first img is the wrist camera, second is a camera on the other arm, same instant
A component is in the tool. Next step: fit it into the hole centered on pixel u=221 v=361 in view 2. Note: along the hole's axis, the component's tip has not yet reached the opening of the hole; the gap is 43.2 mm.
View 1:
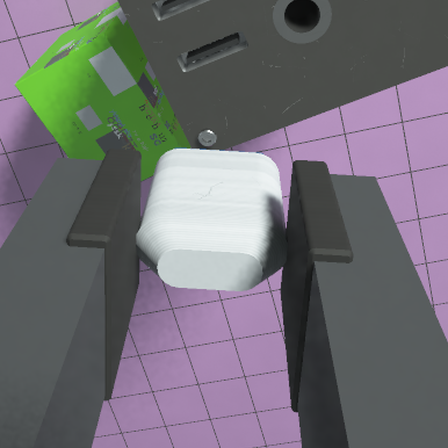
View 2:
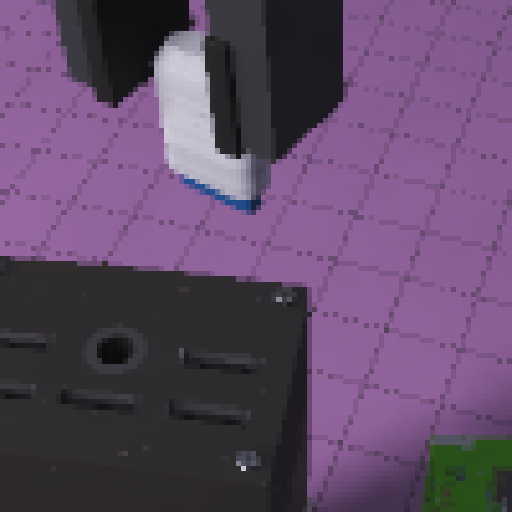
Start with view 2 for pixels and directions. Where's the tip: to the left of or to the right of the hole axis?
right
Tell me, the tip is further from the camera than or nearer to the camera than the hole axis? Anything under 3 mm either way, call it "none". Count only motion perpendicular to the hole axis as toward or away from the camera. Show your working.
View 2: tip at (221, 193), hole at (221, 361)
View 1: tip at (218, 159), hole at (212, 51)
Let g be the gap along the axis, d the offset away from view 2's camera, and s the offset to the right in view 2
s ≈ 2.4 mm
In view 2 it looks 35.3 mm out along the axis: 0.66 g + 0.75 d = 35.3
In view 1 it looks 5.1 mm across the axis (right is positive): 0.73 d - 0.68 s = 5.1
Solving: g = 43.0 mm, d = 9.2 mm
Final answer: further
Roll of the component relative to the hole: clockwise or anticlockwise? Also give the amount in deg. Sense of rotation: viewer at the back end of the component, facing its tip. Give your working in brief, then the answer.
Across its tip, its midline runs from (187, 177) to (257, 209)
Matched to the hole, that would run from (178, 190) to (265, 196)
So it's rolled about 27° clockwise
Final answer: 27° clockwise
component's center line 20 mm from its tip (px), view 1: (214, 208)
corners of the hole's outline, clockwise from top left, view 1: (175, 57), (241, 30), (249, 46), (183, 73)
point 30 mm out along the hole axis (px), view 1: (204, 95)
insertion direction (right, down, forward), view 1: [0.04, -0.36, 0.93]
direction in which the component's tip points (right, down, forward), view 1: [0.02, -0.32, 0.95]
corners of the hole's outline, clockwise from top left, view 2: (183, 349), (263, 358), (260, 374), (178, 365)
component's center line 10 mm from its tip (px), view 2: (217, 157)
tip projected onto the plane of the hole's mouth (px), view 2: (229, 331)
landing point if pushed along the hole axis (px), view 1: (226, 83)
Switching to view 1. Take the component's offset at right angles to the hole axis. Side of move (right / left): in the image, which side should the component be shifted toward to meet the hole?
Left
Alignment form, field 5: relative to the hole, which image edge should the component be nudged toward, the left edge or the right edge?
Left edge
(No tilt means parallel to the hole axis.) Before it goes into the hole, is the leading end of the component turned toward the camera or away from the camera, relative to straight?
away
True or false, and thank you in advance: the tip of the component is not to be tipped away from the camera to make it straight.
True
